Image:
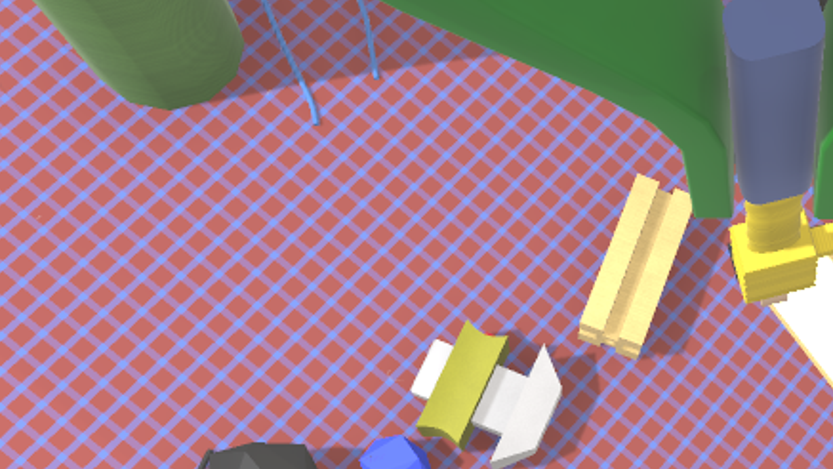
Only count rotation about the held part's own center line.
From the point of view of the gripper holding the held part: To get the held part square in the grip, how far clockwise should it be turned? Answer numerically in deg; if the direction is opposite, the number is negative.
15
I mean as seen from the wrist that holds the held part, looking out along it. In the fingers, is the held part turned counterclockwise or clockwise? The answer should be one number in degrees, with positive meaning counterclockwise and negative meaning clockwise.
15
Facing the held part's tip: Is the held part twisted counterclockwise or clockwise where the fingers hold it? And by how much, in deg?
clockwise, 15 deg
